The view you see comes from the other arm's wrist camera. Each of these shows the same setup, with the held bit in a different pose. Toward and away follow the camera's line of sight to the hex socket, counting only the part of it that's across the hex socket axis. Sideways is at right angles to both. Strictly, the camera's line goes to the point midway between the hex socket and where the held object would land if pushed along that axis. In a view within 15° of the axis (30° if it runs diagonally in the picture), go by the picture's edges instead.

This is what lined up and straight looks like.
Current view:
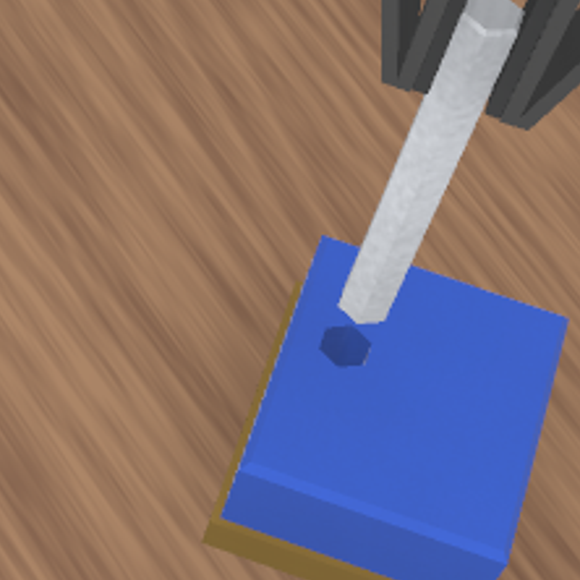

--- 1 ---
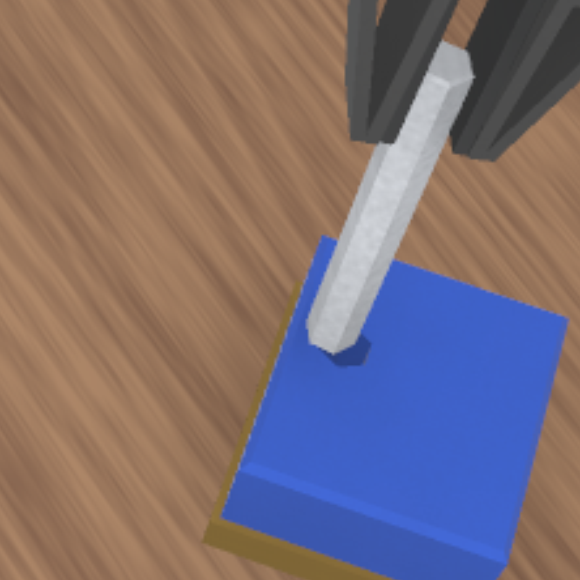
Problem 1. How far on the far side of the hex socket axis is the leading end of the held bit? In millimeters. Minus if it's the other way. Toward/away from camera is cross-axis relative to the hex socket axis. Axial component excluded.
1

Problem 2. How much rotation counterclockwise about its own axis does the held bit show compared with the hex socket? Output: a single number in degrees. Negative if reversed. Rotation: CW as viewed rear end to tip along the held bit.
22

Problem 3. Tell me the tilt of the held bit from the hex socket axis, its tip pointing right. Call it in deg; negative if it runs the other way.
0

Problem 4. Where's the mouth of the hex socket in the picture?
(345,346)

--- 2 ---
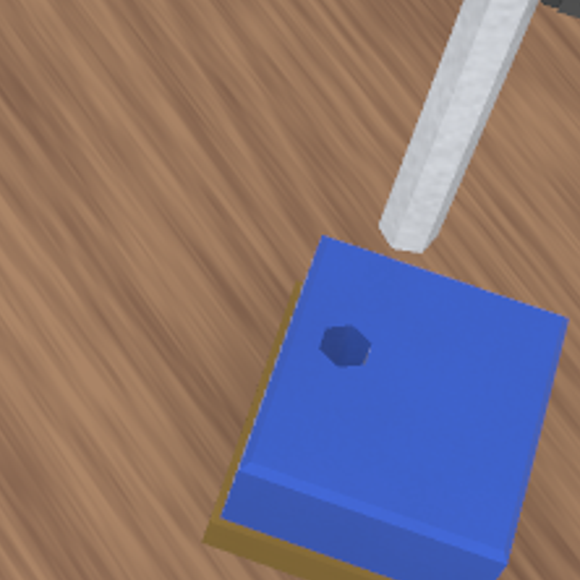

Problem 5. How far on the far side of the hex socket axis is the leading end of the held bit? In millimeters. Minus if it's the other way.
-2

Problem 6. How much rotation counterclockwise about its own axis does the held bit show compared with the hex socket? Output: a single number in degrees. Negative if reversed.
-19

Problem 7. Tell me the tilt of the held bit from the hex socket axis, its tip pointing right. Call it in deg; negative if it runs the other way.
2

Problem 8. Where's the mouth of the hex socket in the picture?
(345,346)

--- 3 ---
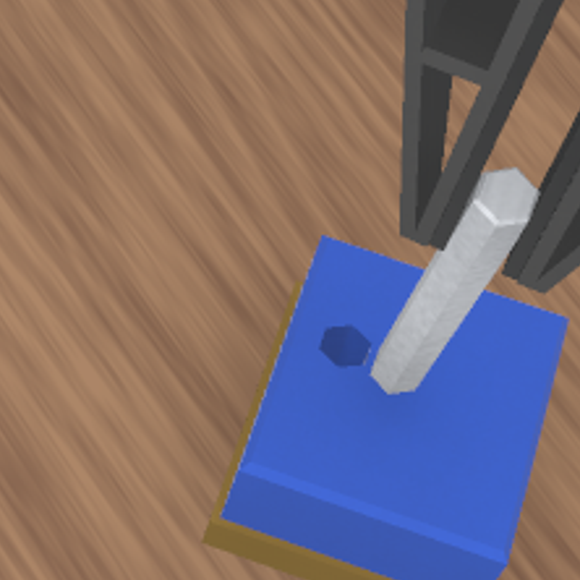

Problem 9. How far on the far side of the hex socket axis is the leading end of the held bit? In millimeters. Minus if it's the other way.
-2

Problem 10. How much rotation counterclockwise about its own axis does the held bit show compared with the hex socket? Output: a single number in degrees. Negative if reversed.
0

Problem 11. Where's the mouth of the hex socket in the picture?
(345,346)

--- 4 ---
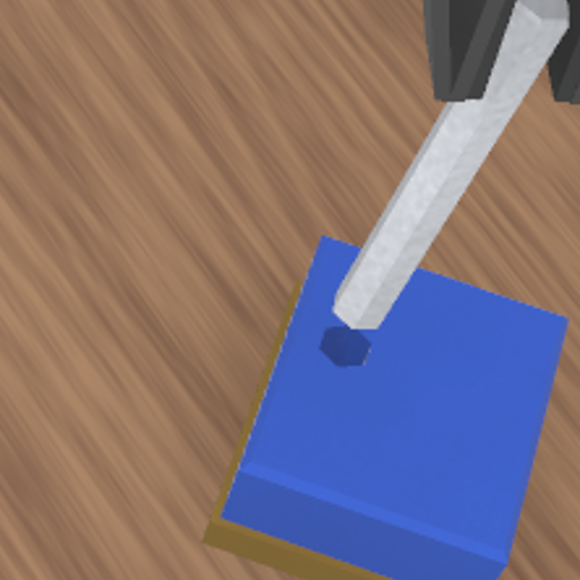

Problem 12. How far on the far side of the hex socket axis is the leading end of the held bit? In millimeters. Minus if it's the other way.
-3

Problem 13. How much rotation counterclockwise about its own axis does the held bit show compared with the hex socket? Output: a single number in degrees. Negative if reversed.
4

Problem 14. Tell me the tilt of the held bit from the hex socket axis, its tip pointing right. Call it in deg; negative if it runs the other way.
-6

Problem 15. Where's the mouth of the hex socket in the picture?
(345,346)
